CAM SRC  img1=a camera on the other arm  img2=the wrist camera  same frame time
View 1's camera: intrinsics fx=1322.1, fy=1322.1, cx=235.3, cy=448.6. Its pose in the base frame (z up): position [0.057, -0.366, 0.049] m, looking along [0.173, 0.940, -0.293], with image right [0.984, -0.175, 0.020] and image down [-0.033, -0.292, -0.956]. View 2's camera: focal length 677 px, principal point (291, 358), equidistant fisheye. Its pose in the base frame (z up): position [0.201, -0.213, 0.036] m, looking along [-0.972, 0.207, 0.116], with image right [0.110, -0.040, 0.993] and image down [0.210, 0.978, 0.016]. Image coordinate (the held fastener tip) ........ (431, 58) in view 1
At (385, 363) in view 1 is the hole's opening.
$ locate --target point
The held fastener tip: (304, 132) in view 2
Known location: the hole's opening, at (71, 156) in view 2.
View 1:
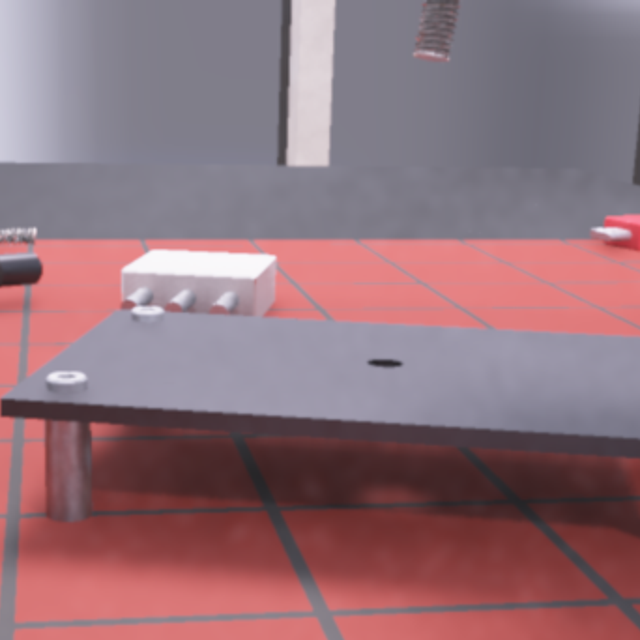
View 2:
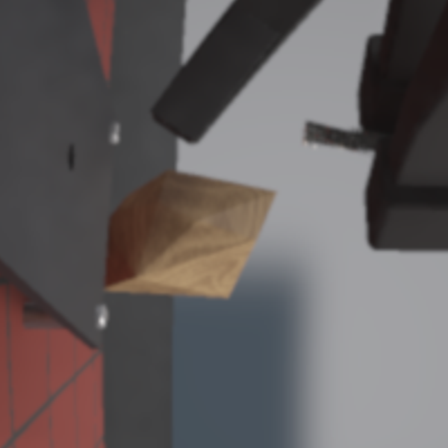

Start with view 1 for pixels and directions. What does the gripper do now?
Tilt the held fastener's rear end 8° to the left and 9° nearer to the camera, pivoting on its leading end. Shift the held fastener 3.1 mm to the left and 3.3 mm further from the camera. Then guide it straight in.
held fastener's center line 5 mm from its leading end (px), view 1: (440, 10)
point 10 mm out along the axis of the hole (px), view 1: (389, 277)
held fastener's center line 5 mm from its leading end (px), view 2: (338, 137)
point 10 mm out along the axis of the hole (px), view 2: (138, 156)
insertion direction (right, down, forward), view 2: [-0.99, -0.02, -0.12]
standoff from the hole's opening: 34.0 mm
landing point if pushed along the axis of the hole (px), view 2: (69, 128)
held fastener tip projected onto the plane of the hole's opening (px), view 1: (412, 371)

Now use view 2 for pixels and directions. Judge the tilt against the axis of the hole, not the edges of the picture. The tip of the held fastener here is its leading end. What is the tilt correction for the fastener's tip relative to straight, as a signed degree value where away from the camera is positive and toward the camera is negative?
-11°

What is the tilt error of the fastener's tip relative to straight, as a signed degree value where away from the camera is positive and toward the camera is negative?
+11°
